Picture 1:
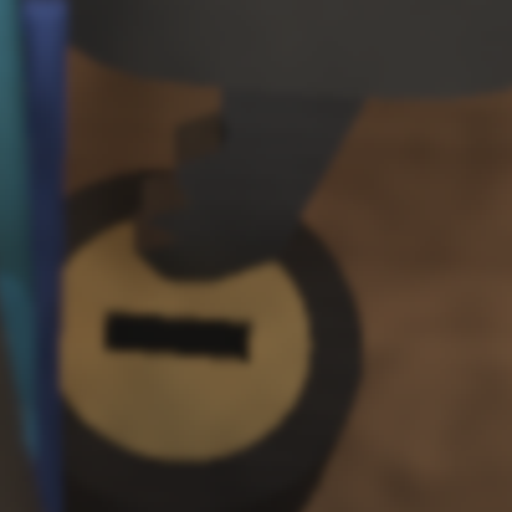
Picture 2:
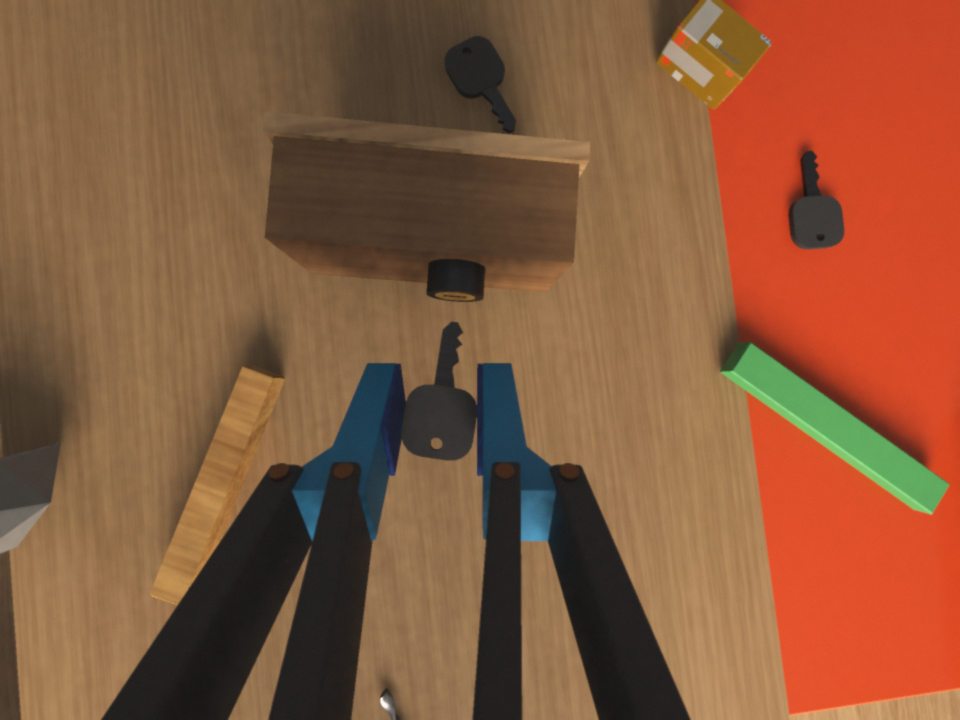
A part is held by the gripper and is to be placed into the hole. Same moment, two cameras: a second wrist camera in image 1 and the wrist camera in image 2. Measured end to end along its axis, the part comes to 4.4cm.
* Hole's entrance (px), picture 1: [177, 336]
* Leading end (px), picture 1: [186, 264]
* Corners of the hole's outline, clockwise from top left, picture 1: [103, 309], [252, 320], [251, 363], [102, 351]
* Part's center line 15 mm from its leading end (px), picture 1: [257, 125]
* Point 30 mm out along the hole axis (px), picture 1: [266, 56]
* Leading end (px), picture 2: [455, 322]
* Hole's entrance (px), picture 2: [455, 296]
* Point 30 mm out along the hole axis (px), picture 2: [448, 388]
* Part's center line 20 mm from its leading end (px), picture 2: [445, 382]
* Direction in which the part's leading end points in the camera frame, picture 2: [0.15, -0.99, 0.05]
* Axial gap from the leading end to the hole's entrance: 0.0085 m
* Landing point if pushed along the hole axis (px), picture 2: [456, 296]
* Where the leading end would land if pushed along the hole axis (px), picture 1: [165, 334]
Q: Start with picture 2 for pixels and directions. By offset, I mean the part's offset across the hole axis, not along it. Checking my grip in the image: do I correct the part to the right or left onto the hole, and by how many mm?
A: Left, 0.6 mm
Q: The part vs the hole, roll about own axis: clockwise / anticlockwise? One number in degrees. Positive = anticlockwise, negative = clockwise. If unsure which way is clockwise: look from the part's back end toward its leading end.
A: 3
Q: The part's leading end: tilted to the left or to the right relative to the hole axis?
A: Right
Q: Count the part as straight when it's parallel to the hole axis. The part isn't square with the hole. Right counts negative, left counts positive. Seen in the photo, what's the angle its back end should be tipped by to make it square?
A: -5°
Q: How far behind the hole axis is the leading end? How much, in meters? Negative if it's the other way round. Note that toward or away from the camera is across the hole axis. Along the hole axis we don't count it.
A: 0.0000
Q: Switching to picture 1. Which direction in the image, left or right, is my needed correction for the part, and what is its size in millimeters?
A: Right, 0.6 mm
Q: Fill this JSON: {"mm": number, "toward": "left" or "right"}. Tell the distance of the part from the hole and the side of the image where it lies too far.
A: {"mm": 0.6, "toward": "left"}
